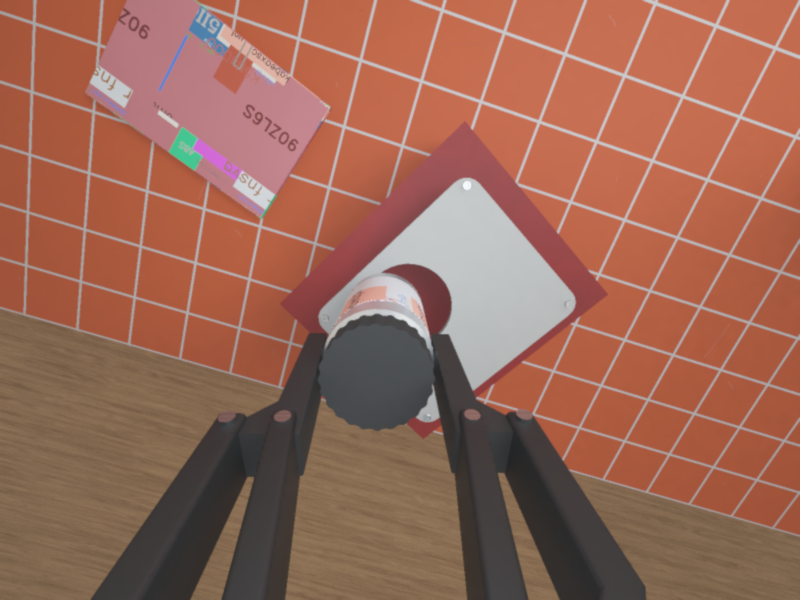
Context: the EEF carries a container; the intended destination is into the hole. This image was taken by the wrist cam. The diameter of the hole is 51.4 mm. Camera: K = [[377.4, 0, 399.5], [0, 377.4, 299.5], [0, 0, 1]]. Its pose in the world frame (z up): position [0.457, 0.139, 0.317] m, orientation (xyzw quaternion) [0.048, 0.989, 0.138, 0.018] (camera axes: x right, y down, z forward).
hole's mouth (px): (408, 306)
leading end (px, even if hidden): (384, 309)
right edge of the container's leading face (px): (418, 312)
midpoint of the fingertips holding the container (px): (379, 350)
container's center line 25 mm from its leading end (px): (382, 323)
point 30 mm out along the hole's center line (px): (408, 324)
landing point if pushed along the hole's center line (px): (385, 306)
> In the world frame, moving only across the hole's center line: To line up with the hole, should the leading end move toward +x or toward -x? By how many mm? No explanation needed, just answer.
-x, 13.5 mm
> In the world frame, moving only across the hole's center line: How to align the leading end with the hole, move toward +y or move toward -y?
+y
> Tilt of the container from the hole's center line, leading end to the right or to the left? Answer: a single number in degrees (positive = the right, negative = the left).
-2
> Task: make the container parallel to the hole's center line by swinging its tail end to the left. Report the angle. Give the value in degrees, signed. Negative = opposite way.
2
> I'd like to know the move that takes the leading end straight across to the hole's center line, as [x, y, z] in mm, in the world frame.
[-13.5, 1.5, 0.0]
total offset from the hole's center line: 13.6 mm
